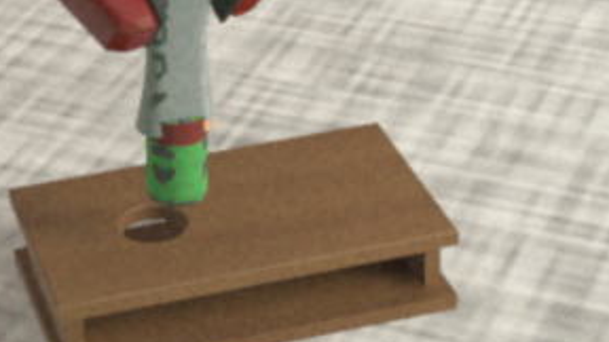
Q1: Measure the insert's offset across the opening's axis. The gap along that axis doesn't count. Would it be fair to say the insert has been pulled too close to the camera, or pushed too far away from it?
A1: pulled
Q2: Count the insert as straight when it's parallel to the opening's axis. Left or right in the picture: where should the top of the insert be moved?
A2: Left
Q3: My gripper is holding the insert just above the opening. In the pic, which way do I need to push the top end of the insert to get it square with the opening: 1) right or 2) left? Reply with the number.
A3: 2
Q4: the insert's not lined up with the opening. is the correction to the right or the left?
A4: to the left
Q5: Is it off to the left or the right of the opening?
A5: right
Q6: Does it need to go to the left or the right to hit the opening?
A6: left
